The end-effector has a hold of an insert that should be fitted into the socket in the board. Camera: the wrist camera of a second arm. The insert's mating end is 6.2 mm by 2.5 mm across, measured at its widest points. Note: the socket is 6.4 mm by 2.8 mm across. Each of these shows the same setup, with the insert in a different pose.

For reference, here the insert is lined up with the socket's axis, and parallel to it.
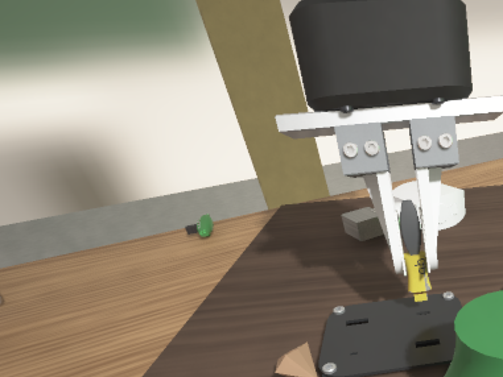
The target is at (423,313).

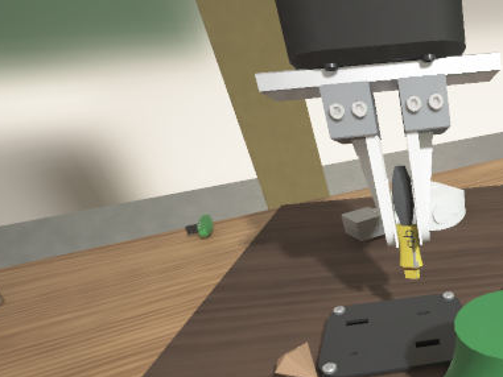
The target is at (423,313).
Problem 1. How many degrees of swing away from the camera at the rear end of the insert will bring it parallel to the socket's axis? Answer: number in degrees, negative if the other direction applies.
-9.2
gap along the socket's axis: 20.8 mm

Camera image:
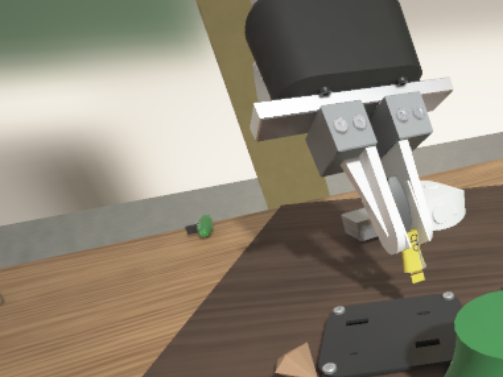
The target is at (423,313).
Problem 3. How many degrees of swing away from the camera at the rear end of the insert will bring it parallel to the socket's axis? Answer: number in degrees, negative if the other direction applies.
-10.4
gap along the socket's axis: 15.2 mm

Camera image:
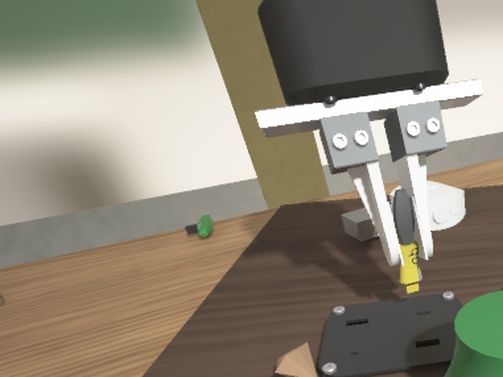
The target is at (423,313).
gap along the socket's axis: 11.6 mm

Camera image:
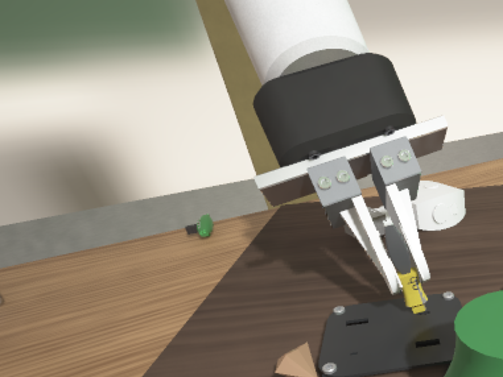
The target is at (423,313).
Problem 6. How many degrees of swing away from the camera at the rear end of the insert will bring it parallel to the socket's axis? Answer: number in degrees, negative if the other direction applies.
9.2
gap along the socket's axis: 0.8 mm

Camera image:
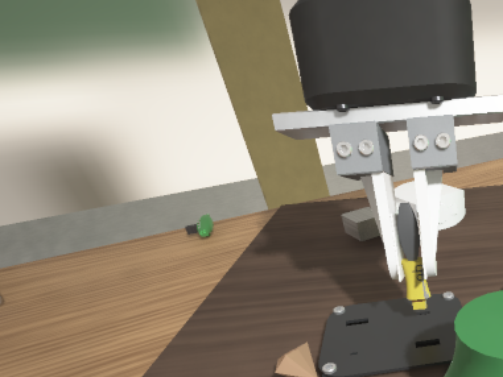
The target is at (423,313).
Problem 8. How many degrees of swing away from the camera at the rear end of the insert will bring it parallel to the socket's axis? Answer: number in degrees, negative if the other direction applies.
-2.5
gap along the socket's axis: 8.9 mm

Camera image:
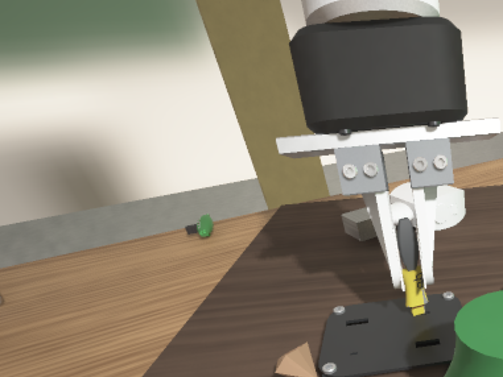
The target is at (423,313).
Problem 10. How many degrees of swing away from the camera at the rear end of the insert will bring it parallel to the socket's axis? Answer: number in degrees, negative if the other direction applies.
0.0
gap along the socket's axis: 0.1 mm

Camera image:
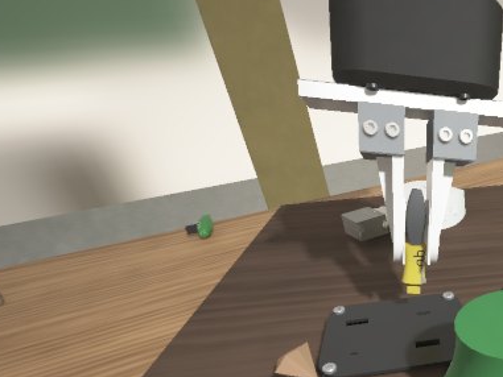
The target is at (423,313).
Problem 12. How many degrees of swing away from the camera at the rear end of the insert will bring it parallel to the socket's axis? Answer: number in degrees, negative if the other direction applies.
-1.0
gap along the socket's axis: 12.1 mm
